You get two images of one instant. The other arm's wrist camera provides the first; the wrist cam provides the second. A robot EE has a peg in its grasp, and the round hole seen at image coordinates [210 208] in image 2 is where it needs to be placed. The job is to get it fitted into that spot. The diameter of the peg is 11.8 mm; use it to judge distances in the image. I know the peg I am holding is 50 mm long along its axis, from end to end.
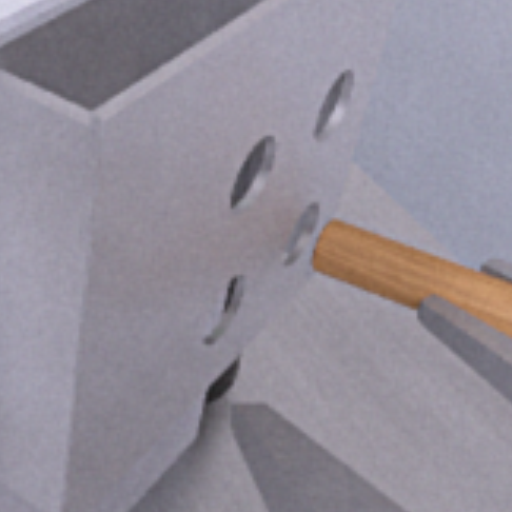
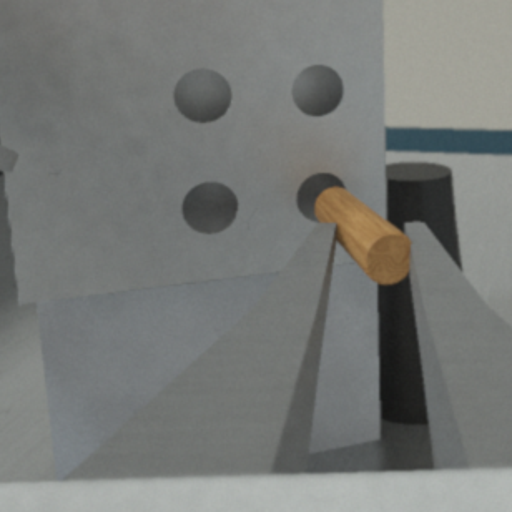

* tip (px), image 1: (322, 243)
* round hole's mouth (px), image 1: (224, 310)
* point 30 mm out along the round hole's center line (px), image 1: (369, 386)
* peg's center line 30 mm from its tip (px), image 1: (462, 297)
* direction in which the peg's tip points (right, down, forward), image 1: [-0.83, -0.35, 0.43]
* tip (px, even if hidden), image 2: (334, 206)
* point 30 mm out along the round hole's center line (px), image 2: (210, 244)
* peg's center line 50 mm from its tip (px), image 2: (389, 258)
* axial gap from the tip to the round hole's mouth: 4 mm
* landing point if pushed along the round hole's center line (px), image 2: (331, 203)
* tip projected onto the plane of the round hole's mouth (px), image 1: (305, 235)

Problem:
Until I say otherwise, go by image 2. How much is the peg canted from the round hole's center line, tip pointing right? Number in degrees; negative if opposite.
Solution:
-4

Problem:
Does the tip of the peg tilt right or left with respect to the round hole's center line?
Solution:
left

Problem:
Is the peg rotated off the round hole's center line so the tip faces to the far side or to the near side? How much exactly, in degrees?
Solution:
far side, 2 degrees

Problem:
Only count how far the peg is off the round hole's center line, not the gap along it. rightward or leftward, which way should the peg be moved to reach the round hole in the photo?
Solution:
leftward

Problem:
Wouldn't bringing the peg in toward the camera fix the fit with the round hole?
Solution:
Yes

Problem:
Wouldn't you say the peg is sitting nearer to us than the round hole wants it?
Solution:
No

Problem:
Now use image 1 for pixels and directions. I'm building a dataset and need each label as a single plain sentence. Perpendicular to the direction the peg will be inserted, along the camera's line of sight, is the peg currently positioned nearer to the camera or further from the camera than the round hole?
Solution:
It is positioned further from the camera.

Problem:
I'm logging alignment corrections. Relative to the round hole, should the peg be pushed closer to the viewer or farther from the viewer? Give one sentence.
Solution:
It should be pushed closer to the viewer.
